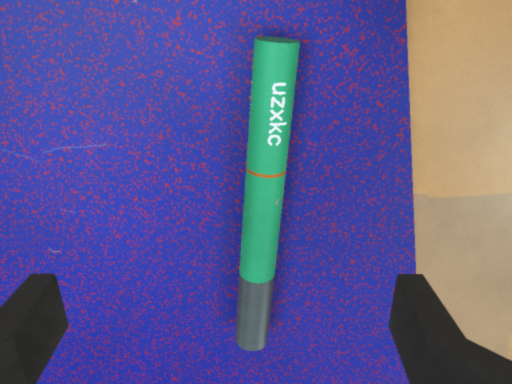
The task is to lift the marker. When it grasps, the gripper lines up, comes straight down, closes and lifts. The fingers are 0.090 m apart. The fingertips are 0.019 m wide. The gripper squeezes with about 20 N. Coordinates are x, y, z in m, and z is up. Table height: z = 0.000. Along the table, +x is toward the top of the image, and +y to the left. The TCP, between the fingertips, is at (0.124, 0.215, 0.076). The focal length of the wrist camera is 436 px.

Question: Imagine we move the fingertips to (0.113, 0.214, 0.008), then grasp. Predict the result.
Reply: It's held firmly, and lifts cleanly.

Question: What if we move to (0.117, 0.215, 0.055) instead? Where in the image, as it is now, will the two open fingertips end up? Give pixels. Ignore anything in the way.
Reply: (93, 275) and (372, 275)

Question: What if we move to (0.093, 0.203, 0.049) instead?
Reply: (144, 320) and (396, 321)

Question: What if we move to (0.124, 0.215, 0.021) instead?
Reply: (121, 208) and (354, 208)

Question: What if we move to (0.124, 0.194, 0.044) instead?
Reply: (164, 239) and (431, 239)
